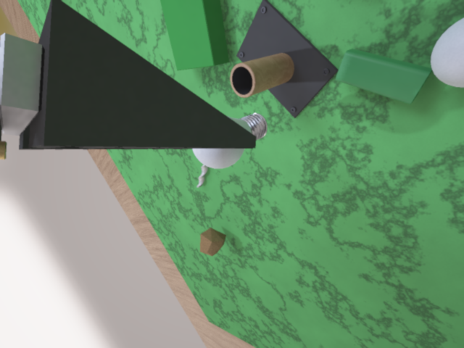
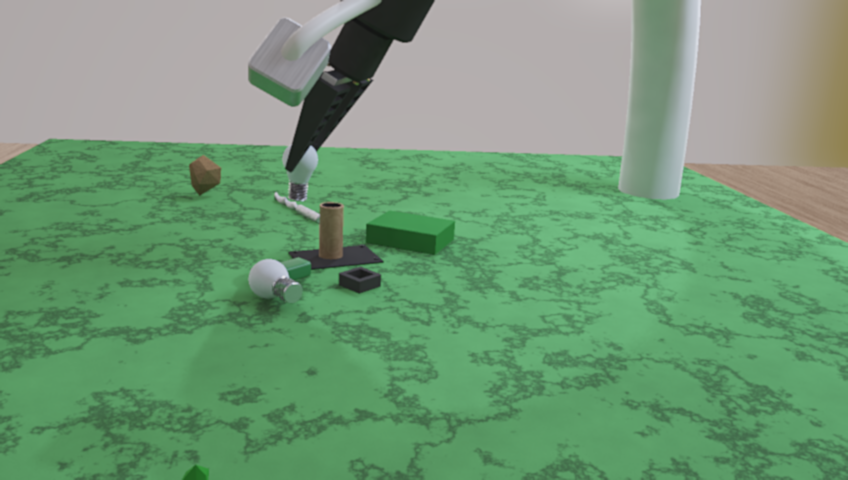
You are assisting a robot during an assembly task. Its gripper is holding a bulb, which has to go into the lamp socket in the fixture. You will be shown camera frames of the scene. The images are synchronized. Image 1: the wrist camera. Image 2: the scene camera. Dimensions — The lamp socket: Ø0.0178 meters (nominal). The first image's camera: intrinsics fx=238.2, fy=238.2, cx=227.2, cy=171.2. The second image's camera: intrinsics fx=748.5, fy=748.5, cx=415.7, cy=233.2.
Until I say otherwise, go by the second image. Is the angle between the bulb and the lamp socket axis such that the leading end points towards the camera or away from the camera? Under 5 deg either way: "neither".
neither
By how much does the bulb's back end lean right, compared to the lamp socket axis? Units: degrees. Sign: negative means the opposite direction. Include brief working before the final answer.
Leading end at [297, 198]
30 mm back along its center line: [299, 166]
If it were straight, that would be at [297, 165]
The difference has a component of 2.1 px right
At about 1.15 px/mm, that's 2.1 / 1.15 = 1.8 mm
Its back end leans asin(1.8 / 30) = 3° that way, so its leading end points left
Answer: 3
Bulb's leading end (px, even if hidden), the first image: [257, 125]
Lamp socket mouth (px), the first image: [242, 81]
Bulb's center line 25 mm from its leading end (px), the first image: [231, 136]
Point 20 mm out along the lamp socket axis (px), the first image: [220, 87]
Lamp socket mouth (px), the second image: [331, 205]
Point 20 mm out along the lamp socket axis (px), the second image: [332, 183]
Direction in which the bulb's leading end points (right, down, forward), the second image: [-0.12, 0.95, 0.30]
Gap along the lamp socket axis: 4.5 mm
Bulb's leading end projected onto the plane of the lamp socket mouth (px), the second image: [297, 203]
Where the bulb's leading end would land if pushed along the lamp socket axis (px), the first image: [262, 123]
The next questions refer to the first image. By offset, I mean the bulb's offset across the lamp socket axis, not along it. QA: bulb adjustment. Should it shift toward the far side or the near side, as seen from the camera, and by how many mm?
Far side, 3.6 mm
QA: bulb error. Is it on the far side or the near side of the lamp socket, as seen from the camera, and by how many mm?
Near side, 3.6 mm
